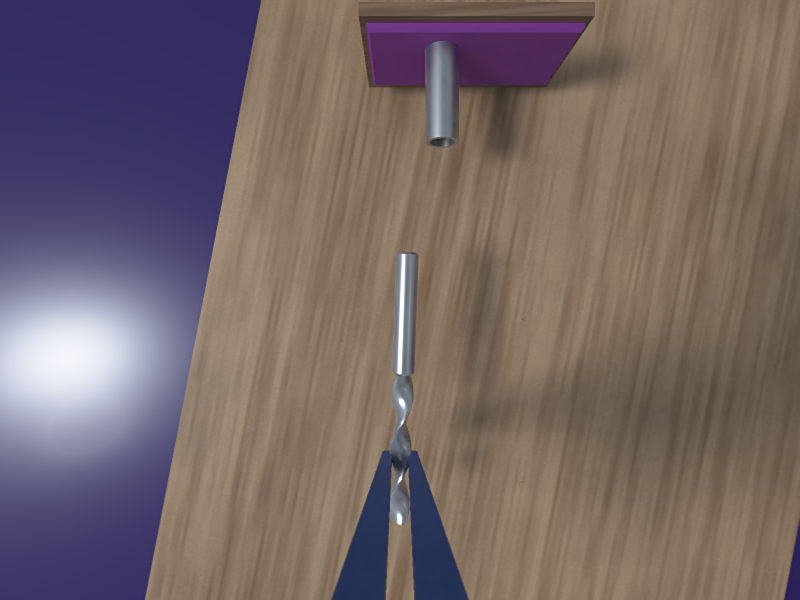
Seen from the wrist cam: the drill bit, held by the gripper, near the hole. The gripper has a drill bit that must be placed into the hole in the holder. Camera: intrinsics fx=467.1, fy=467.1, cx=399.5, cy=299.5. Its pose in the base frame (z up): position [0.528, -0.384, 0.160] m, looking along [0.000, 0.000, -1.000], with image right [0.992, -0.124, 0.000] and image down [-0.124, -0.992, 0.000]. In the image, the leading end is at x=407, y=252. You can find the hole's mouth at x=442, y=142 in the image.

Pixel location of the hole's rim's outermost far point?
x=441, y=146
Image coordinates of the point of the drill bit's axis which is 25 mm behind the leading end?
x=404, y=328
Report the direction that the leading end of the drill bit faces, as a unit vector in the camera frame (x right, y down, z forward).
[0.03, -1.00, -0.03]
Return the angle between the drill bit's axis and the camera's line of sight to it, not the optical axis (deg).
86
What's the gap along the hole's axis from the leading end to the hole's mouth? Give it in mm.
38.2 mm
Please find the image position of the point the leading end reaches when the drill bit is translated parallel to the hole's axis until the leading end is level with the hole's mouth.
x=407, y=136
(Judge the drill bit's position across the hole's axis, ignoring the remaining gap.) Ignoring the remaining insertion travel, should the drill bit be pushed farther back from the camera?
Yes.
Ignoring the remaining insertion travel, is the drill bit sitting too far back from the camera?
No.
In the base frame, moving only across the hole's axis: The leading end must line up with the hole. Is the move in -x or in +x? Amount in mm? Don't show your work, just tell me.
11.9 mm +x
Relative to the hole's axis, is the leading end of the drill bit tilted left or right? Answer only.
Right
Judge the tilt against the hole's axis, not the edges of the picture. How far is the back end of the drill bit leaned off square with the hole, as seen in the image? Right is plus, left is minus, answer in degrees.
-2°
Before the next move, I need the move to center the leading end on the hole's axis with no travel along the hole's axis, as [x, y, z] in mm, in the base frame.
[11.9, -1.5, -5.7]
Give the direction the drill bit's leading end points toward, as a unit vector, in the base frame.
[0.16, 0.99, 0.03]
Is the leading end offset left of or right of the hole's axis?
Left
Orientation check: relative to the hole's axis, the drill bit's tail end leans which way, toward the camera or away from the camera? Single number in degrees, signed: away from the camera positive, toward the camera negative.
+2
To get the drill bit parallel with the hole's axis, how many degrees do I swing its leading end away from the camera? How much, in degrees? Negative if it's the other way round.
+2
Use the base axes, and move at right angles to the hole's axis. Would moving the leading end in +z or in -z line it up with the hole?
-z
